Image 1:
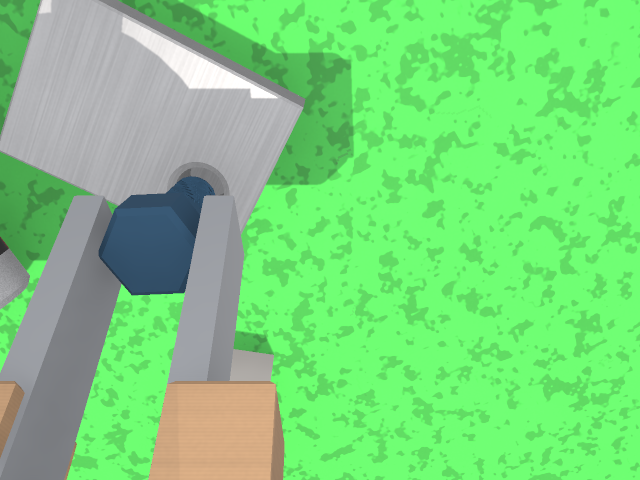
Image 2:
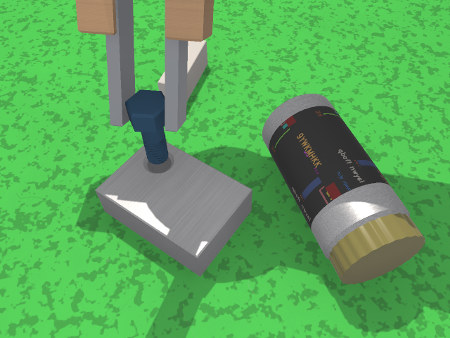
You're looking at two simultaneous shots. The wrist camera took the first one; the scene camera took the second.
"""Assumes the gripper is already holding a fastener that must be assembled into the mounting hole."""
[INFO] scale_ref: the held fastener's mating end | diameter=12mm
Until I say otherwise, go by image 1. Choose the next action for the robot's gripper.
It's lined up and straight, so push it straight in.
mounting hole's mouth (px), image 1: x=198, y=192
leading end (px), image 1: x=194, y=196
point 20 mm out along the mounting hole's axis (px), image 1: x=180, y=215
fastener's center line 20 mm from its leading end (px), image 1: x=175, y=221
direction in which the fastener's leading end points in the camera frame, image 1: [0.00, -0.36, 0.93]
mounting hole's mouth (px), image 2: x=158, y=161
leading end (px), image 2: x=158, y=156
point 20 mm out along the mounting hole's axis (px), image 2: x=153, y=137
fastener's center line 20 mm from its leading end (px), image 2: x=152, y=131
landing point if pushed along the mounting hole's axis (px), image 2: x=159, y=161
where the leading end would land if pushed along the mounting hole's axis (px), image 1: x=197, y=192
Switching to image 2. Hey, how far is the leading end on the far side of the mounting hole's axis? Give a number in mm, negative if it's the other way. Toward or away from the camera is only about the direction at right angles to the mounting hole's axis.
0
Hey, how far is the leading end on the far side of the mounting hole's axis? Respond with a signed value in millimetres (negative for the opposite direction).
0
